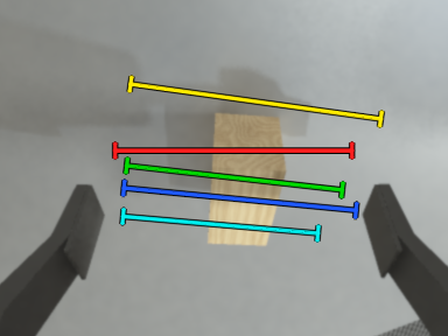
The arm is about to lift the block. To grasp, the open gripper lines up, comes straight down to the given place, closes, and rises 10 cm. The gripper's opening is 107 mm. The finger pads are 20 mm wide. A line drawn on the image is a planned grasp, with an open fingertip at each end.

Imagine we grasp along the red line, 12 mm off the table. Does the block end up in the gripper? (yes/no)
yes
